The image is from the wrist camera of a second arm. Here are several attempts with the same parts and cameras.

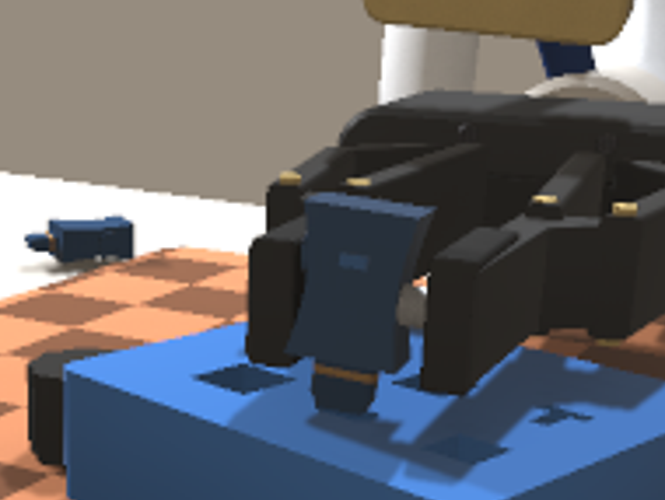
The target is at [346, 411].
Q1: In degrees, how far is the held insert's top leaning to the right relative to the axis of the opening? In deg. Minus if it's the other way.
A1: 5.1
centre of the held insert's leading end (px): [340, 408]

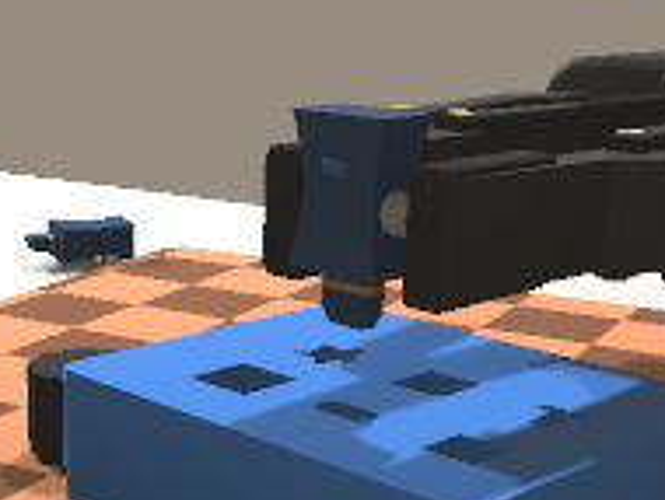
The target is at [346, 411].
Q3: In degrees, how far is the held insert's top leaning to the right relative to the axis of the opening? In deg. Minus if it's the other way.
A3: 0.0
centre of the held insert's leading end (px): [351, 323]

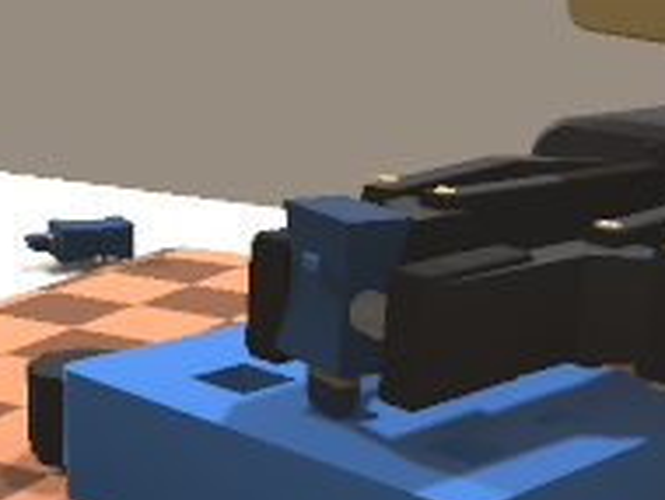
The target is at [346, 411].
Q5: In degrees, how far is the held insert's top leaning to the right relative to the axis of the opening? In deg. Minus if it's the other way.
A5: 1.6
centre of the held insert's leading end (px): [330, 410]

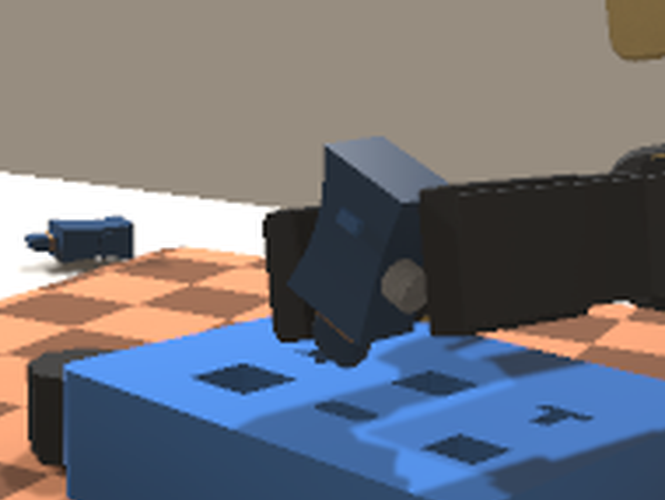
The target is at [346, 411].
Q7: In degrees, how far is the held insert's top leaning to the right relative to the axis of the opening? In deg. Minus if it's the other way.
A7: 11.9
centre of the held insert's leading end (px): [335, 354]

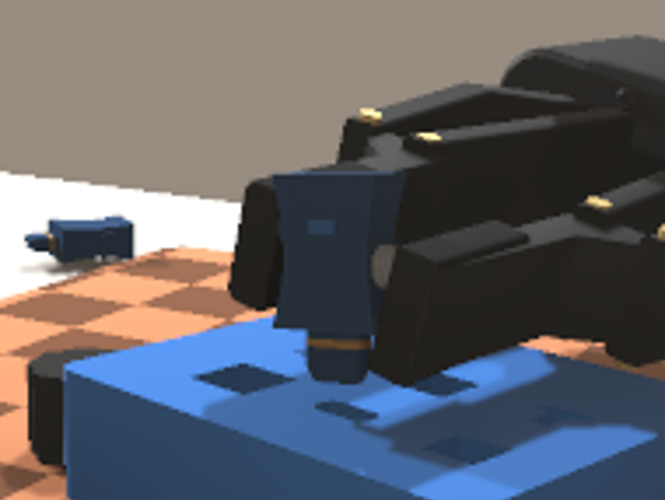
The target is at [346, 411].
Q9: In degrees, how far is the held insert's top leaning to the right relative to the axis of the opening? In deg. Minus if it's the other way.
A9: -2.7
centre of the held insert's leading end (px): [338, 381]

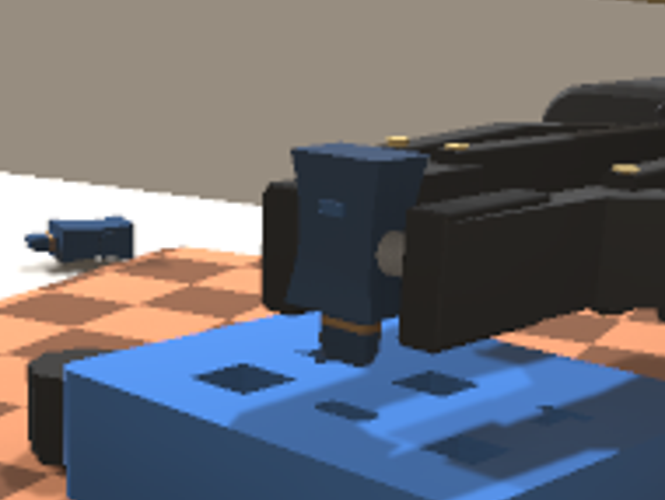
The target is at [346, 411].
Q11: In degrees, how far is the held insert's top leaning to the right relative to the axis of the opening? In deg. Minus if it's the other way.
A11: -0.1
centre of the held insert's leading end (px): [348, 360]

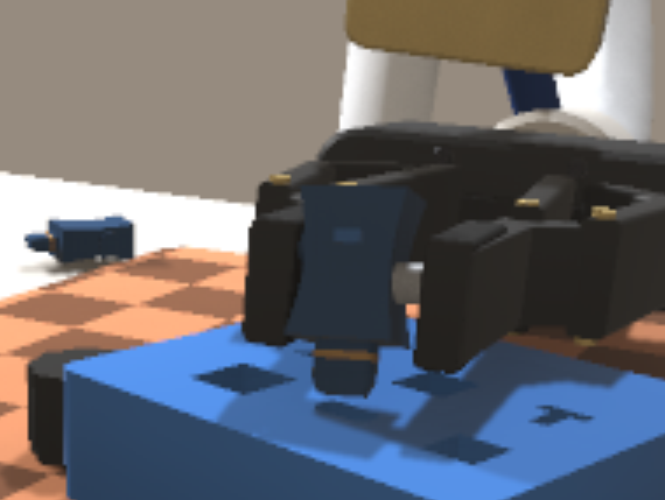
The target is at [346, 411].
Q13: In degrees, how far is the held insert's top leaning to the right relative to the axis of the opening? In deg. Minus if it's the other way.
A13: 3.1
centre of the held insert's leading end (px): [342, 395]

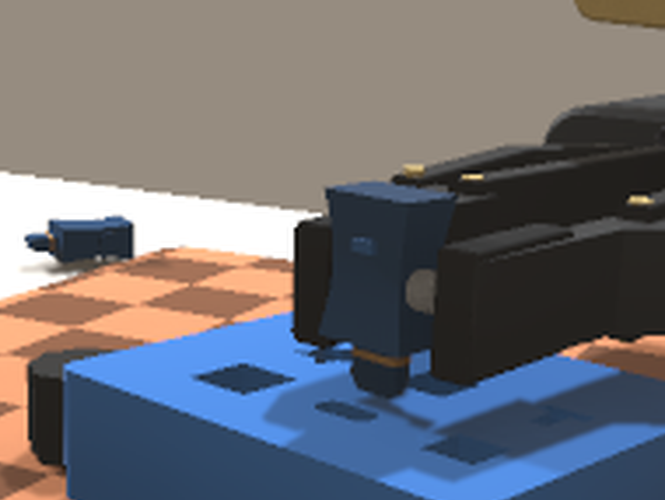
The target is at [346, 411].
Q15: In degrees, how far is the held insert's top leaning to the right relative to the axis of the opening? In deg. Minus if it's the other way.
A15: 0.0
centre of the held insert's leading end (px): [378, 391]
